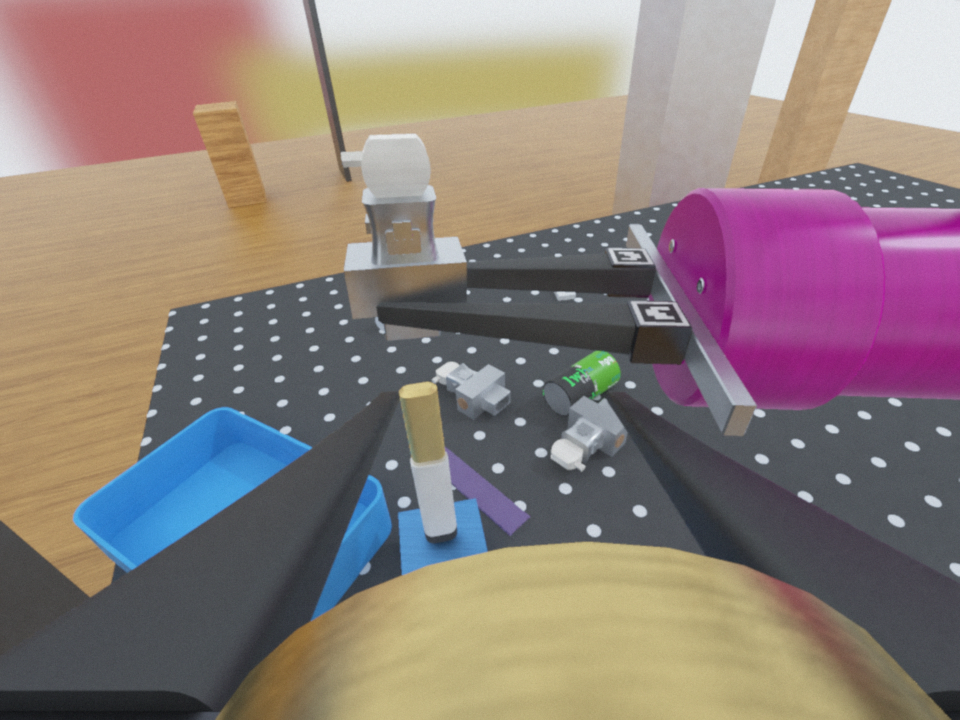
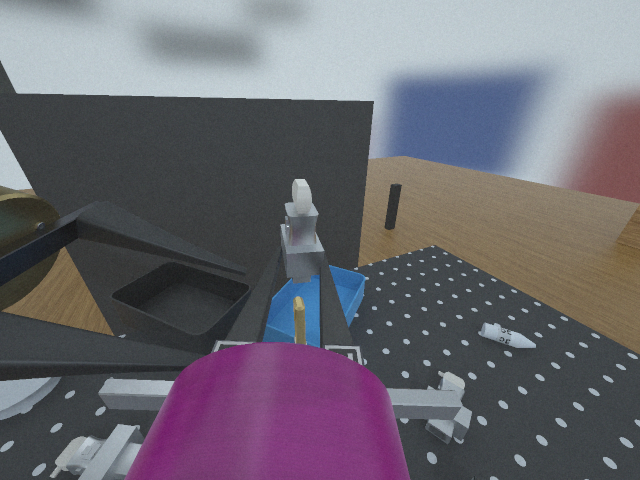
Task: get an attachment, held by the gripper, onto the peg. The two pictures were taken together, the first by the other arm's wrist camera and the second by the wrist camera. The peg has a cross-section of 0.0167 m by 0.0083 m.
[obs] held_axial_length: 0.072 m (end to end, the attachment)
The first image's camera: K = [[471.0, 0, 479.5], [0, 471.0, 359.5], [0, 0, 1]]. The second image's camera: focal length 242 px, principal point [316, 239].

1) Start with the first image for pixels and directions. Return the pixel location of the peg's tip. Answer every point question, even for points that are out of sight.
[417, 386]
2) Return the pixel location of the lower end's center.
[412, 330]
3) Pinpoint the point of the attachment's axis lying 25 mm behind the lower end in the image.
[406, 272]
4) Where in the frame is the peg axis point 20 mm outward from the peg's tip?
[411, 350]
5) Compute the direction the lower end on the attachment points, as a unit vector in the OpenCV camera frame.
[0.00, 0.81, 0.58]
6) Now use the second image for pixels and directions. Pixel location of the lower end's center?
[299, 274]
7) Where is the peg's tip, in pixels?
[298, 301]
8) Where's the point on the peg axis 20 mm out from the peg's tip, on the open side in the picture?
[297, 282]
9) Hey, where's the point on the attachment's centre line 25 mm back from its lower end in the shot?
[300, 246]
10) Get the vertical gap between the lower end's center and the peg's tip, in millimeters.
28.8
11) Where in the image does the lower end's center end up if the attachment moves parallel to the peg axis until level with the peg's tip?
[300, 302]
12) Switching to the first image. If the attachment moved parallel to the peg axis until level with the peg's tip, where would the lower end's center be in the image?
[421, 384]
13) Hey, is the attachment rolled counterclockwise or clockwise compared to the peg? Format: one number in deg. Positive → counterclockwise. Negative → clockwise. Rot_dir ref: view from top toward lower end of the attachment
-1
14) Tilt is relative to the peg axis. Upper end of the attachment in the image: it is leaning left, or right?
right
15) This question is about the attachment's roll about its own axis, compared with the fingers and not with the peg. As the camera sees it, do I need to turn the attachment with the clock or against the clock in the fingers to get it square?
with
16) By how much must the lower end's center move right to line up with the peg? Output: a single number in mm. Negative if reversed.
-1.8
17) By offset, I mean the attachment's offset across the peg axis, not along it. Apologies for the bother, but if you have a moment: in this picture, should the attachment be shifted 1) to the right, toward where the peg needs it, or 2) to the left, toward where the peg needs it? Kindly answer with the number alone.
2
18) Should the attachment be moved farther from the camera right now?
No
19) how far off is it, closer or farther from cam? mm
farther, 1.3 mm
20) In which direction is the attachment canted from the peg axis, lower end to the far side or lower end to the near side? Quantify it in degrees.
2° to the near side
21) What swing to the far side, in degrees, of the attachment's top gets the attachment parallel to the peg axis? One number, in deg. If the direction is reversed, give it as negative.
-2
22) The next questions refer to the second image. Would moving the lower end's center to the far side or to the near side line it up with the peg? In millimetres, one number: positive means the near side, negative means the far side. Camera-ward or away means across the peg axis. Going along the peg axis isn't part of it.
-1.6
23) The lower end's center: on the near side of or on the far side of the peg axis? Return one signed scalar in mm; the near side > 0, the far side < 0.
1.6
